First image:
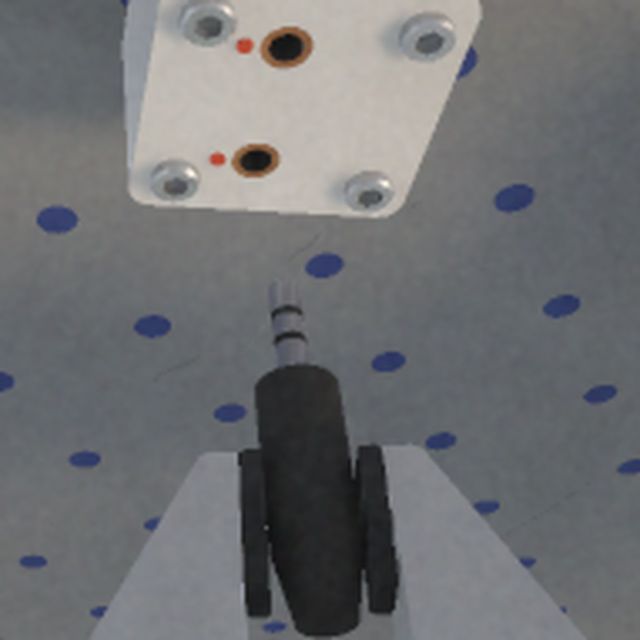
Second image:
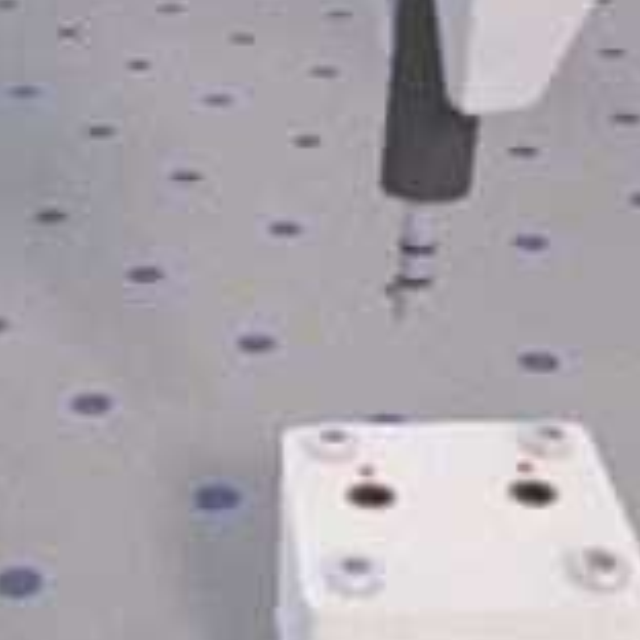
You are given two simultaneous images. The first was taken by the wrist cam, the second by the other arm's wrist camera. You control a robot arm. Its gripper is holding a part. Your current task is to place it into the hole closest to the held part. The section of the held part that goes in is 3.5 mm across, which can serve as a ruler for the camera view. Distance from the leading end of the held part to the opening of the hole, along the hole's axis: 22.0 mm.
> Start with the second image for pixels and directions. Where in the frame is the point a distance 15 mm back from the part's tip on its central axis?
(425, 176)
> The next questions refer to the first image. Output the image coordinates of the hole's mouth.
(255, 160)
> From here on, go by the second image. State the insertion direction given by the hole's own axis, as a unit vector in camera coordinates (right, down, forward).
[0.01, 0.79, 0.62]
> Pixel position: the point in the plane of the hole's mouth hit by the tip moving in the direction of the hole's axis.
(393, 496)
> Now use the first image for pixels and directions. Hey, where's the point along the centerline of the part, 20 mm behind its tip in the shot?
(302, 439)
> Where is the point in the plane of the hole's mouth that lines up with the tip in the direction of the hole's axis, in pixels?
(261, 146)
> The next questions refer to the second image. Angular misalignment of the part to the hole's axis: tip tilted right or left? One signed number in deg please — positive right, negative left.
-1
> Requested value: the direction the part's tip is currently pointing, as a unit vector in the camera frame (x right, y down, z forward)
[-0.01, 0.80, 0.60]
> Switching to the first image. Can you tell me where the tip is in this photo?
(282, 286)
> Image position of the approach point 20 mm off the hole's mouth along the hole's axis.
(274, 285)
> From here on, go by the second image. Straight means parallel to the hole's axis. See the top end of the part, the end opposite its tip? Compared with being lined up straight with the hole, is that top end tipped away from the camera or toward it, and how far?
Away from the camera, 2 degrees.
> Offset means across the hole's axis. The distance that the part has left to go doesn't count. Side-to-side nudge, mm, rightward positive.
-2 mm
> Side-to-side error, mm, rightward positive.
2 mm
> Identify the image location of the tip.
(409, 319)
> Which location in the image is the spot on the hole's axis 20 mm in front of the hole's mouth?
(384, 336)
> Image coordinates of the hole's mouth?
(371, 496)
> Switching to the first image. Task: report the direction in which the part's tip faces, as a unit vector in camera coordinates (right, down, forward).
[-0.03, -0.73, 0.69]
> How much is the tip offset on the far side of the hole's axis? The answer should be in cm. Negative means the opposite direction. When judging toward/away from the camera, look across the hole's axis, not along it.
-0.2
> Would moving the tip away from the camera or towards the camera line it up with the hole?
away
